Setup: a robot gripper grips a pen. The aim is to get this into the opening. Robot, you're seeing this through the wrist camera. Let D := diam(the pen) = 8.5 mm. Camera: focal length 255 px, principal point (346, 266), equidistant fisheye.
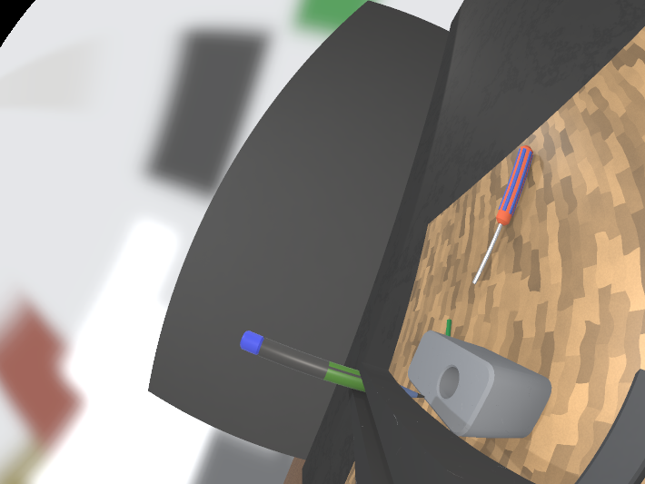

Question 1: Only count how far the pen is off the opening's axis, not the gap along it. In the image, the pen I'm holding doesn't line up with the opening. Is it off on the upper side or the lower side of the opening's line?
lower

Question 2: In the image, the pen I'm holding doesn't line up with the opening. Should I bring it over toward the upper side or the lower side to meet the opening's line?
upper

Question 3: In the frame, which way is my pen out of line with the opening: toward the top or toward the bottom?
bottom
